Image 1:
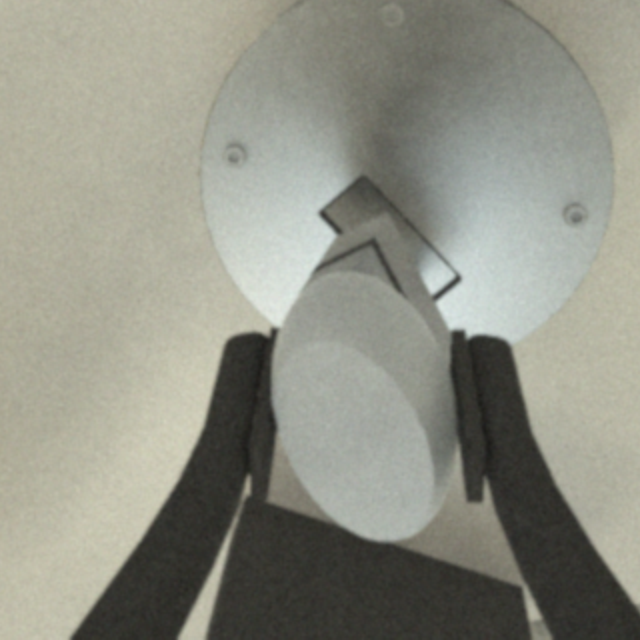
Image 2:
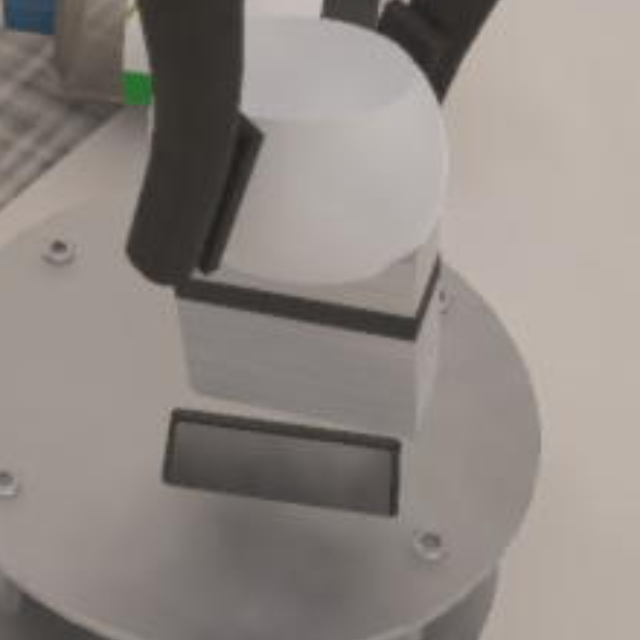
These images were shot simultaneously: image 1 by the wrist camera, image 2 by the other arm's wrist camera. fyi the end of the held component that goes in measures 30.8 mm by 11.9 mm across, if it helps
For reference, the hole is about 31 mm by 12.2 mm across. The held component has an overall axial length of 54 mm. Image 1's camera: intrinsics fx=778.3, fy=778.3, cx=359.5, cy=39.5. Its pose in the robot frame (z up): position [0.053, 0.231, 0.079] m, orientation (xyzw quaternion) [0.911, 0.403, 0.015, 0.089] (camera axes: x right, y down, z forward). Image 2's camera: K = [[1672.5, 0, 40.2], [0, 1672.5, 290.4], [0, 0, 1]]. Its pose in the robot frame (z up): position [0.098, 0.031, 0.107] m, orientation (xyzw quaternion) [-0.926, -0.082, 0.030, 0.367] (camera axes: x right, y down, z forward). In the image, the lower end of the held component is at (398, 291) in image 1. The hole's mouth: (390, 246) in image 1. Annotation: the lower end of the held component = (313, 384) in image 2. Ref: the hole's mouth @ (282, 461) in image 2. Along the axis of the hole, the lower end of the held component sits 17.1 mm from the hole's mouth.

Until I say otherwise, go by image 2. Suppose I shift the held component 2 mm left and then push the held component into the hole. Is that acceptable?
Not yet. Swing the held component's tail end 10° right, pivoting on its leading end. Roll it 13° counterclockwise, as seen from its tail end. Then make that move, and push it straight in.
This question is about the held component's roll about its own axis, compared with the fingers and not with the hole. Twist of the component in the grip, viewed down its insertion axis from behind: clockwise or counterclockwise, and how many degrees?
Counterclockwise 29°
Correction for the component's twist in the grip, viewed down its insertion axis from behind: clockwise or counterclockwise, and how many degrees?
Clockwise 29°
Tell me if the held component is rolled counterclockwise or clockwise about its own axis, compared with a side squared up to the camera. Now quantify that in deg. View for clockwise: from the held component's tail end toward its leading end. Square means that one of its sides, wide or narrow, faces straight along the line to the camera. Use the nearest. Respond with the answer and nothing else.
20° clockwise
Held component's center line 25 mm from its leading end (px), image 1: (381, 345)
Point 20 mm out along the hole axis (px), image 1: (389, 291)
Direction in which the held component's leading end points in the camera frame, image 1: [0.16, -0.04, 0.99]
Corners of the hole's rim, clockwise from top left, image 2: (178, 413), (393, 442), (391, 511), (167, 479)
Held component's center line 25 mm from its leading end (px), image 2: (303, 251)
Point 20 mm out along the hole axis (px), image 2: (298, 369)
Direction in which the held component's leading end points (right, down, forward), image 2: [0.16, 0.70, 0.70]
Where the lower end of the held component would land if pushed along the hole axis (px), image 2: (298, 462)
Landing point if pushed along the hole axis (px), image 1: (397, 253)
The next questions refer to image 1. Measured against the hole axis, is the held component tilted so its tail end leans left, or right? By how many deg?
6° left
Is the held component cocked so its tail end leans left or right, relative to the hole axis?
Left
